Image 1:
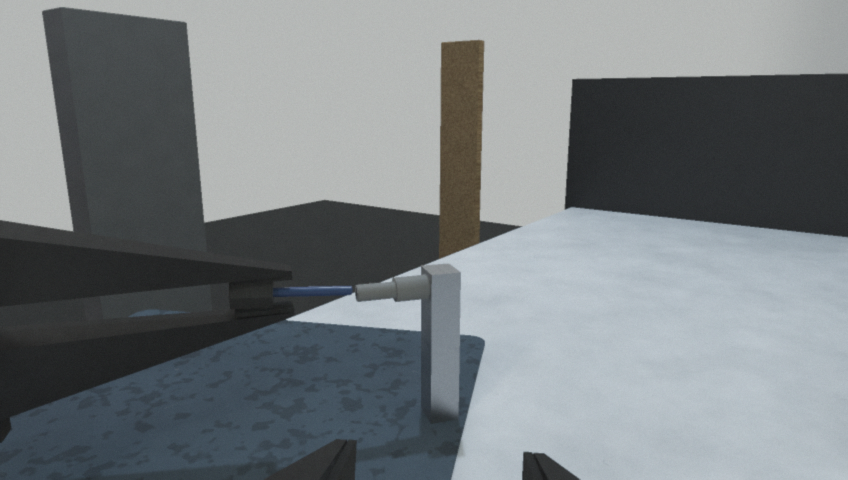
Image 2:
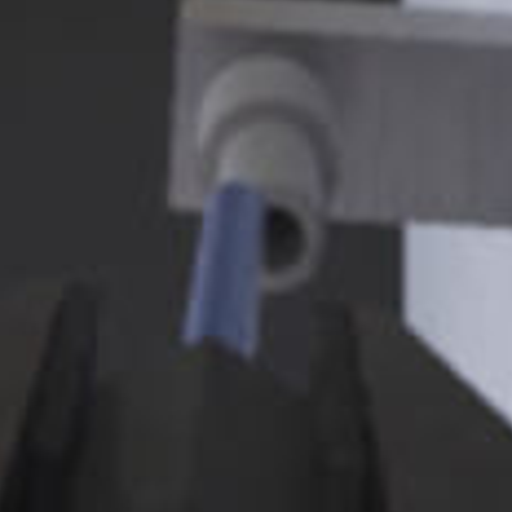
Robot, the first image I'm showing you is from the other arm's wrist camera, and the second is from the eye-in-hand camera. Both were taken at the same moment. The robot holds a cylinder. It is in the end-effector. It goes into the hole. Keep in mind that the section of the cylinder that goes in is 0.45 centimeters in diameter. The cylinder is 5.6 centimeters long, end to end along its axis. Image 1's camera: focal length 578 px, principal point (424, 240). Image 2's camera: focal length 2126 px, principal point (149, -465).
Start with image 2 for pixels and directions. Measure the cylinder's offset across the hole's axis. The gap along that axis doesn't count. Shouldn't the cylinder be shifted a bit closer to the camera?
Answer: No
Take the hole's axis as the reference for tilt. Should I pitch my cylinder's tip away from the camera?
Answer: Yes.
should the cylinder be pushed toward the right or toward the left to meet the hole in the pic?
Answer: toward the right
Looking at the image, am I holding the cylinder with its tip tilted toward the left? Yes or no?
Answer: No
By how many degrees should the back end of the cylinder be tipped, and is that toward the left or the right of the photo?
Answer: 2.9°, toward the right.
